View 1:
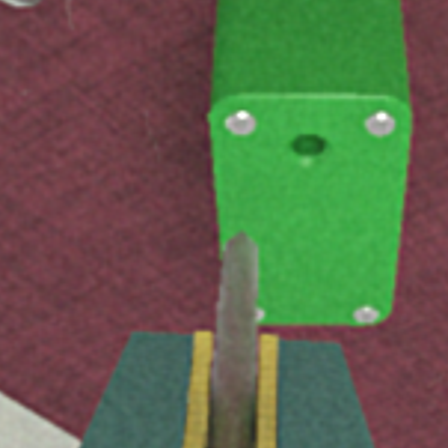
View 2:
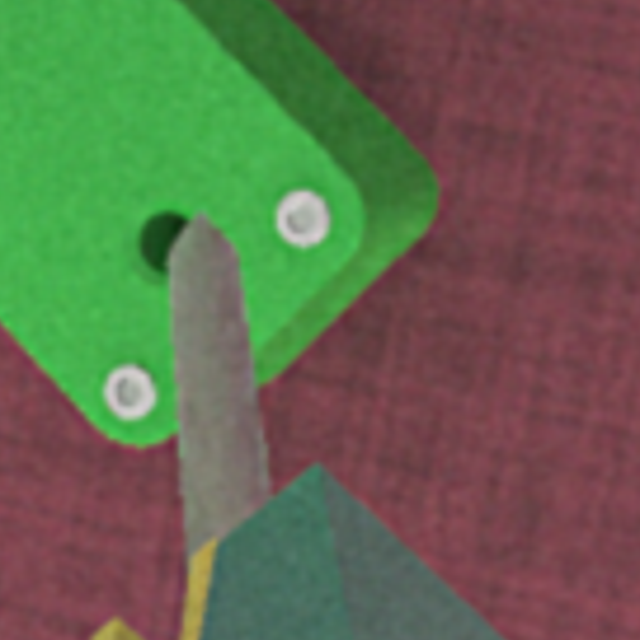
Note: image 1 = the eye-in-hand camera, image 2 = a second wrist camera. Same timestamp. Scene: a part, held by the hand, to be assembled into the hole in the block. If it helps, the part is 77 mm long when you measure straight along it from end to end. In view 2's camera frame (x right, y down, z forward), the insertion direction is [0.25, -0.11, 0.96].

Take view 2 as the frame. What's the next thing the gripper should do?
Swing the part's back end 26° up in the image and 15° away from the camera, pivoting on its tip. Shift the part 1.6 mm down in the image and 11.7 mm away from the camera. Then slide it straight in.
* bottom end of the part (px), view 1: x=241, y=232
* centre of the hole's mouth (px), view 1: x=308, y=150
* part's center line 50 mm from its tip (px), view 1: x=233, y=380
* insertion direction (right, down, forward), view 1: [0.06, -0.86, 0.51]
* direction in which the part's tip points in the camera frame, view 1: [0.06, -0.49, 0.87]
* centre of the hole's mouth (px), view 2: x=164, y=243
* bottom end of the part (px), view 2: x=199, y=216
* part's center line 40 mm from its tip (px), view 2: x=227, y=501
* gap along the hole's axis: 22.7 mm
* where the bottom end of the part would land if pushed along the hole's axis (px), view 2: x=277, y=198
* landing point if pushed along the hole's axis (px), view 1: x=245, y=131
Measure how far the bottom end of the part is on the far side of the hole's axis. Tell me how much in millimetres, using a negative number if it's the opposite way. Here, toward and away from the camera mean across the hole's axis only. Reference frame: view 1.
-4.3
